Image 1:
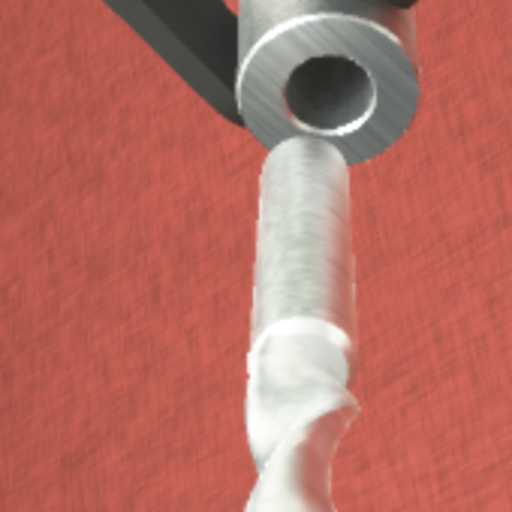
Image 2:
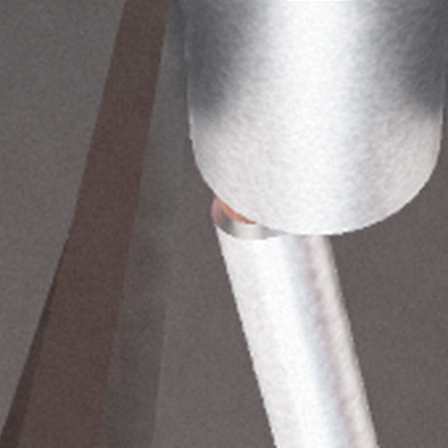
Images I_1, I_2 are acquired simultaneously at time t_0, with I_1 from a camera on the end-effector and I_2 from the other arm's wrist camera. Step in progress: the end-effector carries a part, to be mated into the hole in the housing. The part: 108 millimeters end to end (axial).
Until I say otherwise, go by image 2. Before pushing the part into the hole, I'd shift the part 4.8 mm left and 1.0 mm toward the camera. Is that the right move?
Not yet. That move goes the wrong way. Tilt the part's rear end 10 deg left and 12 deg away from the camera, pivoting on its leading end. Shift the part 4.8 mm right and 1.0 mm toward the camera. Then slide it straight in.
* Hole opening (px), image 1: x=329, y=95
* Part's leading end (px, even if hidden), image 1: x=305, y=174
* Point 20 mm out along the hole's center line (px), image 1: x=333, y=202
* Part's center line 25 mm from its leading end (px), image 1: x=304, y=264
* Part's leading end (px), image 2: x=262, y=193
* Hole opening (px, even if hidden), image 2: x=316, y=132
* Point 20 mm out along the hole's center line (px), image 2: x=316, y=266
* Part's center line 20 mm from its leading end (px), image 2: x=303, y=350
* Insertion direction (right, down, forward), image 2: [0.00, -0.76, -0.65]
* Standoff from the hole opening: 9.8 mm
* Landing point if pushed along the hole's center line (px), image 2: x=260, y=123
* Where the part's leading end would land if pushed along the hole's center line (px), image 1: x=304, y=124
